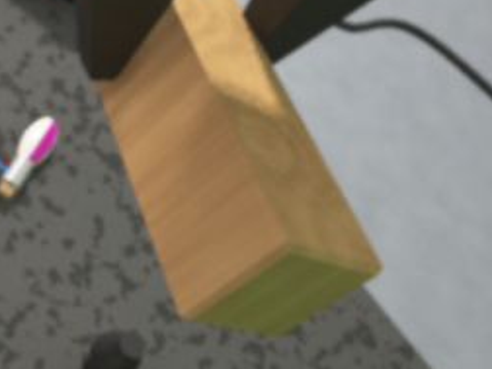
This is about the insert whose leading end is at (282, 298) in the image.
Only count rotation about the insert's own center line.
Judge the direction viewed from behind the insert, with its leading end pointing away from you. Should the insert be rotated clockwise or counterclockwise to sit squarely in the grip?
clockwise
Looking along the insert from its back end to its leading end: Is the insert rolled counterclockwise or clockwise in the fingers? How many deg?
16.1° counterclockwise
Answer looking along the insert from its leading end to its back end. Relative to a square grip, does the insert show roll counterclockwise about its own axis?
no
